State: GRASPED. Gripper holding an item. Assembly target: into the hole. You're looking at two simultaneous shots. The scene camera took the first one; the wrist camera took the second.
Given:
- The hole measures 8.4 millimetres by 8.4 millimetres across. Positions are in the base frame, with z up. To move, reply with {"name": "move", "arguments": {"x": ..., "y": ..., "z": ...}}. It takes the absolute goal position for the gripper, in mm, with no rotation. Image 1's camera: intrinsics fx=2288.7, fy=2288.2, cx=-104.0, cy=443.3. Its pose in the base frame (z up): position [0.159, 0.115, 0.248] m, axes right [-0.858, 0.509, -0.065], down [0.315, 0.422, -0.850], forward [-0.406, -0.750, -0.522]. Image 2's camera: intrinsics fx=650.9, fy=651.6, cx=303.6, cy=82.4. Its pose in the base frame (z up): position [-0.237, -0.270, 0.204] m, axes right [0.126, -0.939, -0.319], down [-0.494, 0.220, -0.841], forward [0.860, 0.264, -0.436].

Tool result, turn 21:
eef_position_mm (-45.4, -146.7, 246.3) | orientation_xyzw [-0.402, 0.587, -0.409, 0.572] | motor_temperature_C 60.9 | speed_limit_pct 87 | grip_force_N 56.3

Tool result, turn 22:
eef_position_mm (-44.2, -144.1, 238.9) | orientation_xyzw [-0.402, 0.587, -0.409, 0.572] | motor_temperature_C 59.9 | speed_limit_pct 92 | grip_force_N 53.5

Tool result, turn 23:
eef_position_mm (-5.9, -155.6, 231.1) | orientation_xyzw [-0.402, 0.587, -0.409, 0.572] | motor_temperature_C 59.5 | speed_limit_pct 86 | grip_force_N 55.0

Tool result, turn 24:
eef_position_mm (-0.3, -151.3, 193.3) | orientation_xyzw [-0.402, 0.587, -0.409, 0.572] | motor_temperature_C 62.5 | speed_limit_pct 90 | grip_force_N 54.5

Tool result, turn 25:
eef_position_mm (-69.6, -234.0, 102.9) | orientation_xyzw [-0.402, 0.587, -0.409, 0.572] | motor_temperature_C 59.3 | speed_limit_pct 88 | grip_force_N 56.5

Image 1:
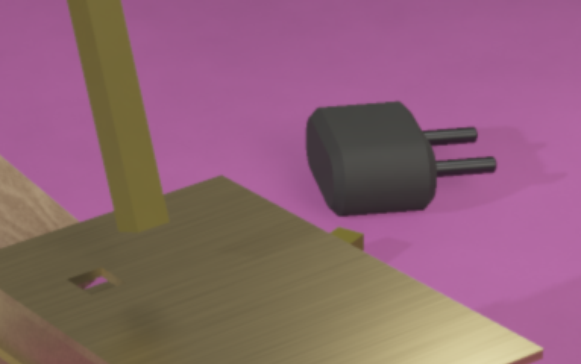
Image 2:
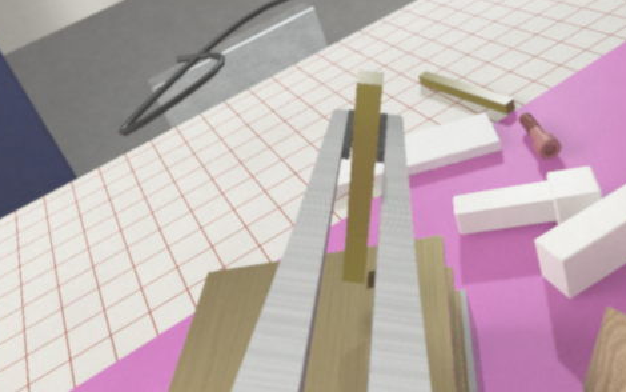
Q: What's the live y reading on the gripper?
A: -234.0

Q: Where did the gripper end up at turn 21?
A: (-45.4, -146.7, 246.3)

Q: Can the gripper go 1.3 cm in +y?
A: {"name": "move", "arguments": {"x": -69.6, "y": -221.0, "z": 102.9}}

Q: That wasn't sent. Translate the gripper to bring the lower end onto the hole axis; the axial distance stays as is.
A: {"name": "move", "arguments": {"x": -61.6, "y": -239.1, "z": 102.9}}
